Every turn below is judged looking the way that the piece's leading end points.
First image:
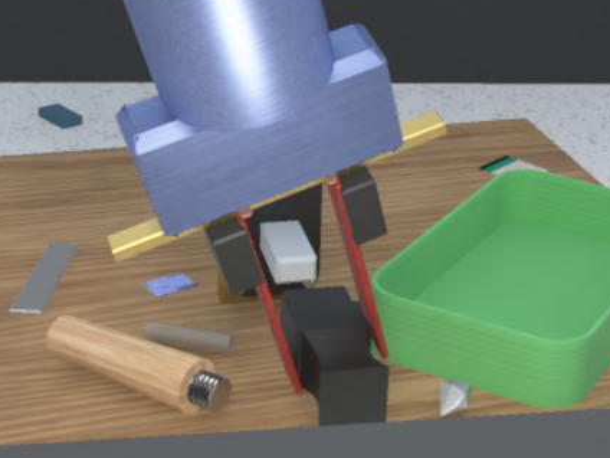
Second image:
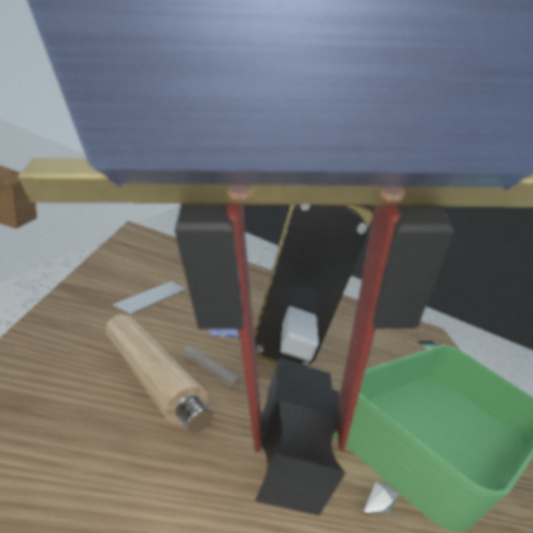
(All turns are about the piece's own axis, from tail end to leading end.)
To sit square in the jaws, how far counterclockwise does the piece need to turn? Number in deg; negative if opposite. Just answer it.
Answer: +19
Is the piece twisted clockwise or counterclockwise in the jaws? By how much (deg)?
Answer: 19° clockwise
